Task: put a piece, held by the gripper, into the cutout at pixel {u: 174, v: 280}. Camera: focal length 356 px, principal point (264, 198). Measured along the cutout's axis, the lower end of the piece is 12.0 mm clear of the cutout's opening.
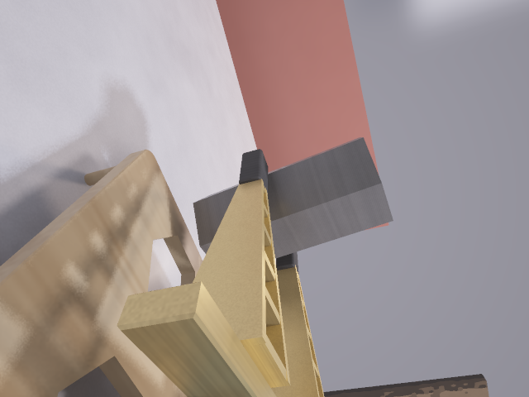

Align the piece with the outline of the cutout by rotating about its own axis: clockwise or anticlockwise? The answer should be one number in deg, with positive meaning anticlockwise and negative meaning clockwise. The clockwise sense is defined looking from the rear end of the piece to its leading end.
-11

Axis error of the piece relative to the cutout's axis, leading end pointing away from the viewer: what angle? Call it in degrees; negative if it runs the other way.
4

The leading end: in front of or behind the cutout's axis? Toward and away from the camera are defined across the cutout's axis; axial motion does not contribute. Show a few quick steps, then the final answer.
Leading end at (215, 233), cutout at (174, 280)
Gap along the axis ≈ 12.0 mm
Pushed straight in, it lands at (190, 238)
Its miss has a component of 22.4 px away from the viewer
Scale that way ≈ 1.1 px/mm
Offset = 22.4 / 1.1 = 20.4 mm
So: Behind

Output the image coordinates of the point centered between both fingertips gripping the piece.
(272, 204)

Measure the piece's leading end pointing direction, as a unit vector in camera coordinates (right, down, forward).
[-0.91, 0.33, 0.24]

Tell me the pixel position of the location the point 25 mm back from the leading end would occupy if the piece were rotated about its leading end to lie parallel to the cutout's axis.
(271, 221)

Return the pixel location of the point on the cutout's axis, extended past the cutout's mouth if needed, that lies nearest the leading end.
(203, 275)
